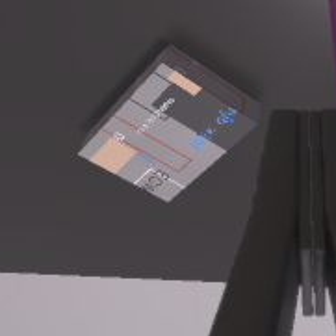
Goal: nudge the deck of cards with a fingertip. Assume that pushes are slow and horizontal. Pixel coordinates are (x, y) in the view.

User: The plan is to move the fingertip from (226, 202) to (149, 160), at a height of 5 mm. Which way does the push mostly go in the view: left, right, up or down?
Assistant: left

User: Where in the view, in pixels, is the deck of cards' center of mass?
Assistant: (168, 128)

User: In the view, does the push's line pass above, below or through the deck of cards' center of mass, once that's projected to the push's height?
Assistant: Below it

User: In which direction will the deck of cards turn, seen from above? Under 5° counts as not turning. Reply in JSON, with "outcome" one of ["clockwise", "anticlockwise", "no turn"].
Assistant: {"outcome": "clockwise"}
